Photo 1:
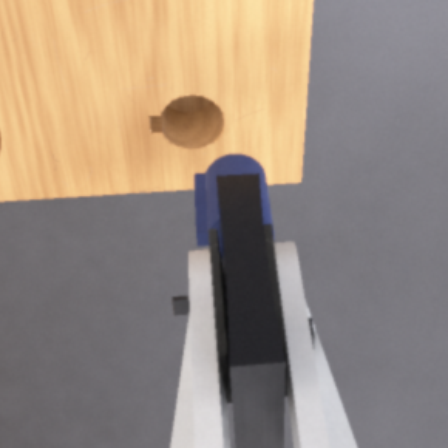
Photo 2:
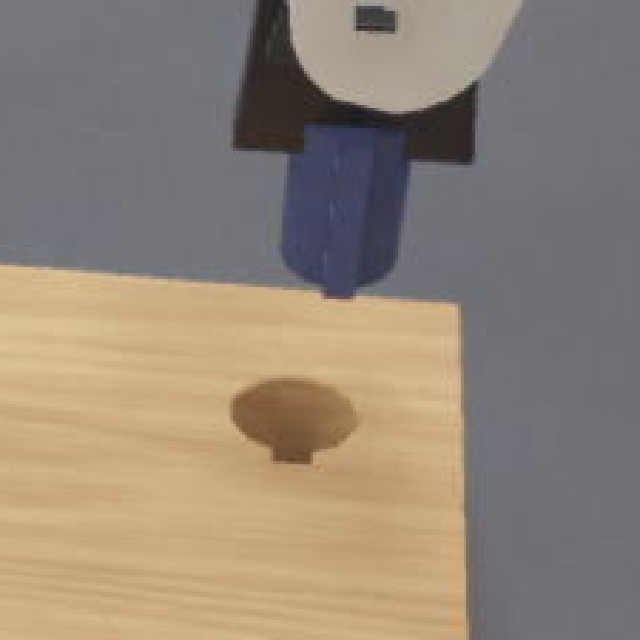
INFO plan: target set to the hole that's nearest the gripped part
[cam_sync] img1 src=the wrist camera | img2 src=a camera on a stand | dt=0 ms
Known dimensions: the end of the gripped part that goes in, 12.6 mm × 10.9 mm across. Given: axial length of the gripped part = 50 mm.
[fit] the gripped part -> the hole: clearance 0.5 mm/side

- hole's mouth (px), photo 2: (294, 413)
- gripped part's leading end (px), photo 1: (235, 177)

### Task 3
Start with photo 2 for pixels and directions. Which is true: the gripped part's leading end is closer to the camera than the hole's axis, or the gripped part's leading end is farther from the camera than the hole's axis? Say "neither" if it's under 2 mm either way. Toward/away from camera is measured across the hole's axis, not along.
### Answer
farther

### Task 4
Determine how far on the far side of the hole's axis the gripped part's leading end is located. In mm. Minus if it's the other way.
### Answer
+6.5

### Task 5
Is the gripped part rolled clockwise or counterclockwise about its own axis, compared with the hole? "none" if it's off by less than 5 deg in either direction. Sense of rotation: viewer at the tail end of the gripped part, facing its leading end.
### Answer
none
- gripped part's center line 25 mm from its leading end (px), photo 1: (245, 277)

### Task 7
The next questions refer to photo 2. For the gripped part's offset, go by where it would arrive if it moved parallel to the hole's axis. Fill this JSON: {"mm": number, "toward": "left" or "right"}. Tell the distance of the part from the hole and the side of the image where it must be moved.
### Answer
{"mm": 2.2, "toward": "left"}

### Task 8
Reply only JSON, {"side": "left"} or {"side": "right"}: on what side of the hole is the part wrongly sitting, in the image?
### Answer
{"side": "right"}

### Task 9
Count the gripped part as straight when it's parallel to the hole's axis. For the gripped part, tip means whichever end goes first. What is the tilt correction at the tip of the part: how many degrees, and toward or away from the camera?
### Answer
3° toward the camera

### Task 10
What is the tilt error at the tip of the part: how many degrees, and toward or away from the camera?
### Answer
3° away from the camera
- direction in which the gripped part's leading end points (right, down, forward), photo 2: [-0.01, 0.76, 0.66]
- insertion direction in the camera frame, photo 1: [-0.19, -0.71, 0.67]
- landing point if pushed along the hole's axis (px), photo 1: (227, 133)
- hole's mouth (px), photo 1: (192, 123)
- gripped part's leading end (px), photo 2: (337, 256)
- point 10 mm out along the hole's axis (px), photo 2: (305, 324)
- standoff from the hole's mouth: 13.5 mm
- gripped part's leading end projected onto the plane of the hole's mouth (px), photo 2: (322, 377)
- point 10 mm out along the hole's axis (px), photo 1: (196, 156)
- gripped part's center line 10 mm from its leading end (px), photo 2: (349, 164)

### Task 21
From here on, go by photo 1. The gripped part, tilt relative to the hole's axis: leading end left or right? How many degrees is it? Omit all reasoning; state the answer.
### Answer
3 deg right
